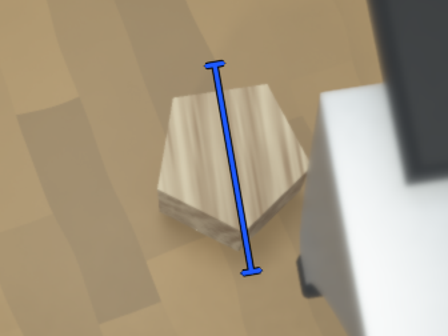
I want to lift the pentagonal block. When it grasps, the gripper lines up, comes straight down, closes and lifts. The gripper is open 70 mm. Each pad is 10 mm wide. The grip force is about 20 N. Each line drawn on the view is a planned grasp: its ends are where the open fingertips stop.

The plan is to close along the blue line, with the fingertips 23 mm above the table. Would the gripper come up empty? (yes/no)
no
